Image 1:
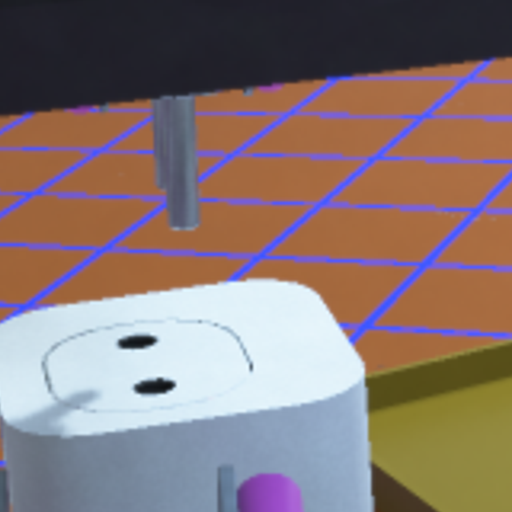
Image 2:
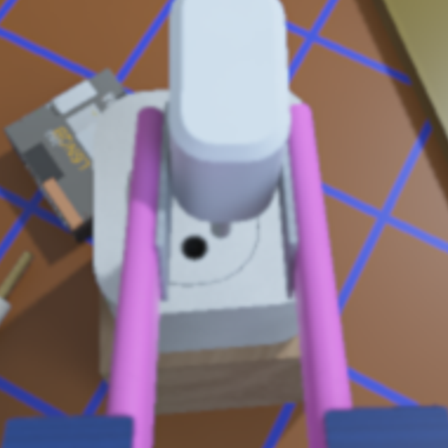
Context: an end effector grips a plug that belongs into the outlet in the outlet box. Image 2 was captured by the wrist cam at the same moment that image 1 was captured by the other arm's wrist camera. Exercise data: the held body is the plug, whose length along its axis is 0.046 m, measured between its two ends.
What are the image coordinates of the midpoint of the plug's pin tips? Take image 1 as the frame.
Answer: [177, 207]
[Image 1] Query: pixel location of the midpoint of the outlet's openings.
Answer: [145, 363]
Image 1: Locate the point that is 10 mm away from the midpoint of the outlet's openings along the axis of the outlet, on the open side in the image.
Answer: [138, 297]
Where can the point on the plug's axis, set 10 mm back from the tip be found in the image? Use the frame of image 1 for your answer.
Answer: [174, 134]
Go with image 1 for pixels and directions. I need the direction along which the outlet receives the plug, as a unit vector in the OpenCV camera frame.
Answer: [0.09, 0.88, 0.46]
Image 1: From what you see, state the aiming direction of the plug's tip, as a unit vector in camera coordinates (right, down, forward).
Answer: [0.05, 0.89, 0.46]
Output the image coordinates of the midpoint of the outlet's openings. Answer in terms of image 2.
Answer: [192, 207]
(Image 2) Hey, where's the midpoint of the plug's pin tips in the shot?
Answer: [220, 184]
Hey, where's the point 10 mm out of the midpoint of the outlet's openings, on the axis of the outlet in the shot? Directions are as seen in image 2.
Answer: [190, 190]
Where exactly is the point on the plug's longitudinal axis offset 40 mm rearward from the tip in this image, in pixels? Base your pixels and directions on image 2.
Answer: [227, 81]
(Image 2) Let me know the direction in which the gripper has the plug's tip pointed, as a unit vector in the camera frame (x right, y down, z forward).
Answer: [-0.07, 0.42, 0.90]
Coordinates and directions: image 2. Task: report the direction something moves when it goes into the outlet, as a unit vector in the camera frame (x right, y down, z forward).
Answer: [-0.03, 0.42, 0.91]
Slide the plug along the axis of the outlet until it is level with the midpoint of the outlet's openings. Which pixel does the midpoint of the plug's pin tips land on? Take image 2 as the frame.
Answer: [221, 227]
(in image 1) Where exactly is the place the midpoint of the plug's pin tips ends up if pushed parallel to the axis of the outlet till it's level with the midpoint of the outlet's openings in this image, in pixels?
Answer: [194, 369]
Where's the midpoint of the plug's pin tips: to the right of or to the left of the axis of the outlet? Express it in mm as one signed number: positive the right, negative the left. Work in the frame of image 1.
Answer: +6.8
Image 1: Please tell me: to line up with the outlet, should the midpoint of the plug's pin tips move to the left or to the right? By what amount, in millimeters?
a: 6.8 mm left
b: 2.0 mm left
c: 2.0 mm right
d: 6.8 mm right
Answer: a
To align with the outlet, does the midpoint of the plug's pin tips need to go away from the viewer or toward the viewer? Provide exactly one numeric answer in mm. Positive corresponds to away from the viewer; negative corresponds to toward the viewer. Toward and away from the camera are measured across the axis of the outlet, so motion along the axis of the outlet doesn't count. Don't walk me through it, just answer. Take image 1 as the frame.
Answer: +4.5
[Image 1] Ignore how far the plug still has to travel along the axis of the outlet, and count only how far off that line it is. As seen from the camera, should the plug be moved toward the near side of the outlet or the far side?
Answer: far
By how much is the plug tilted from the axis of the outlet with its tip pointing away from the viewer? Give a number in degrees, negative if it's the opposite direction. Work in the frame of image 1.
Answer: 0
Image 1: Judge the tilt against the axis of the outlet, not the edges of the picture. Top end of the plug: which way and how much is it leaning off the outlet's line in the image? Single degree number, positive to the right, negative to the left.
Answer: 2°
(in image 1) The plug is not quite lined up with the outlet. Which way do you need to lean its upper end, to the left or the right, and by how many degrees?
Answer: To the left, 2°
